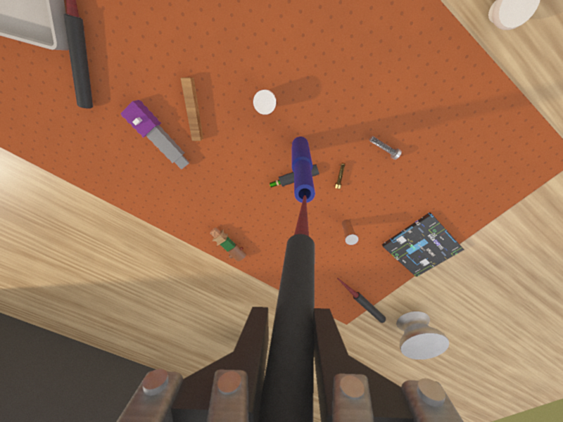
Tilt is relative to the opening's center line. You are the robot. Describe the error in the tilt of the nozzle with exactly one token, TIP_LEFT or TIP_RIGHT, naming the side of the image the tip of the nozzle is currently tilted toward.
TIP_RIGHT

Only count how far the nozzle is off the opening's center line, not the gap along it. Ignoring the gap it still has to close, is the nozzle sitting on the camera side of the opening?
Yes

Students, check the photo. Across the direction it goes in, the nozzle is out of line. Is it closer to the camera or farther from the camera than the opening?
Closer
